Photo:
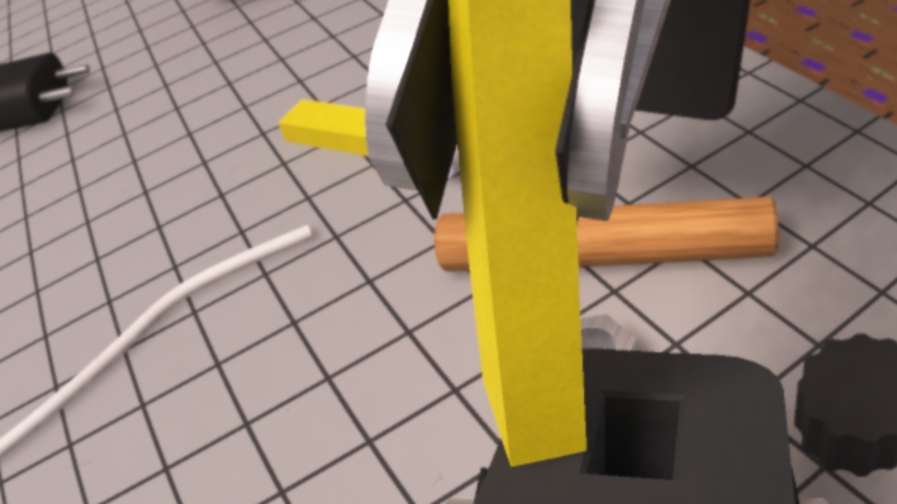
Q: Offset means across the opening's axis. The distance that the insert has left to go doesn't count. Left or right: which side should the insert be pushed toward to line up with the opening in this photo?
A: right
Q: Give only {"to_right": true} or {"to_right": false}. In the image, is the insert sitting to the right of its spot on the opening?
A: {"to_right": false}
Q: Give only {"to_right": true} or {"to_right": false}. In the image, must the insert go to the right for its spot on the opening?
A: {"to_right": true}
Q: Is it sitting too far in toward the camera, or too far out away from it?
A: Too far out away from it
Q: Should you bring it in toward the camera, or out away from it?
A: In toward the camera
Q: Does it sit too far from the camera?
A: Yes.
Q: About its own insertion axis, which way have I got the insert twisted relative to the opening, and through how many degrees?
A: Counterclockwise, through 25.2 degrees.
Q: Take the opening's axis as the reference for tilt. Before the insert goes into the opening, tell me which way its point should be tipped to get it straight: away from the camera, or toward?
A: Toward
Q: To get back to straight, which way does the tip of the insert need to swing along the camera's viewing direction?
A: Toward the camera
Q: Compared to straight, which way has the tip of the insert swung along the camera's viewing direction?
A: Away from the camera
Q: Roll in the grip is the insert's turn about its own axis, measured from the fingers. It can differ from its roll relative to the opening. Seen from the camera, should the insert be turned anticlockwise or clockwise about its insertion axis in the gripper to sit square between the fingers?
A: Clockwise
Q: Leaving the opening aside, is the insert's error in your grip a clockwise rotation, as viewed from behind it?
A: No
